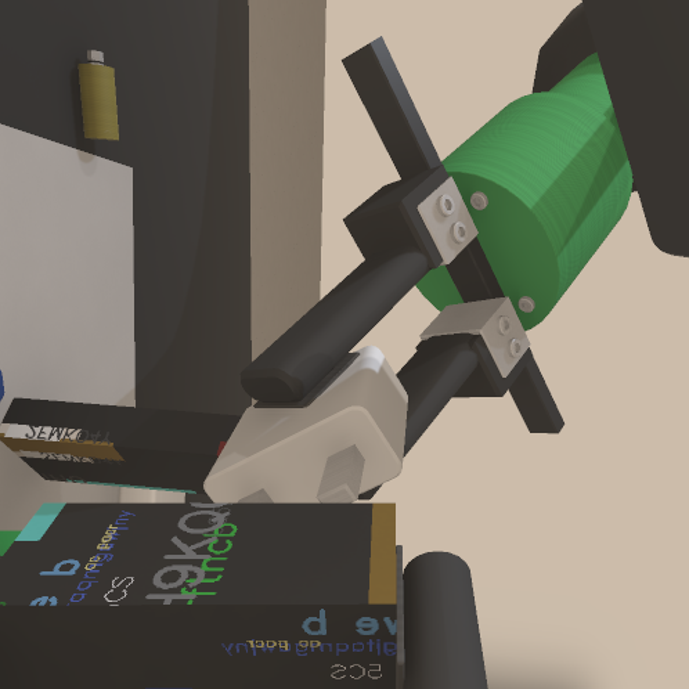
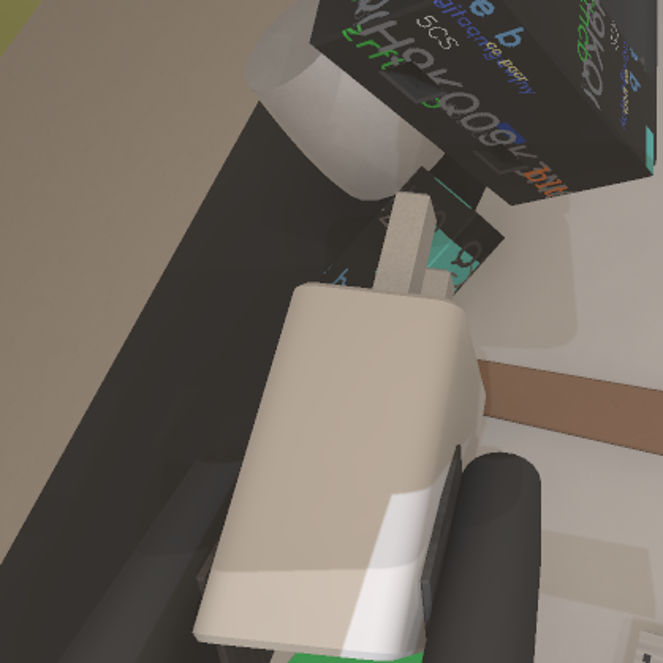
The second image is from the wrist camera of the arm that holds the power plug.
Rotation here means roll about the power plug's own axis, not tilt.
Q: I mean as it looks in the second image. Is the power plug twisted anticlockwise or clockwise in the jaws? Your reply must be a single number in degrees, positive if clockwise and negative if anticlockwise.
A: 2

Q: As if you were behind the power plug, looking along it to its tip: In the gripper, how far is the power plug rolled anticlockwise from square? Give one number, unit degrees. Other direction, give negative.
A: -2

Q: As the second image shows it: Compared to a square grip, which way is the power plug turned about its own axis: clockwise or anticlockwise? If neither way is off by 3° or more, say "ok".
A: ok

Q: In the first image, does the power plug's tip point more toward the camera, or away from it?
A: Toward
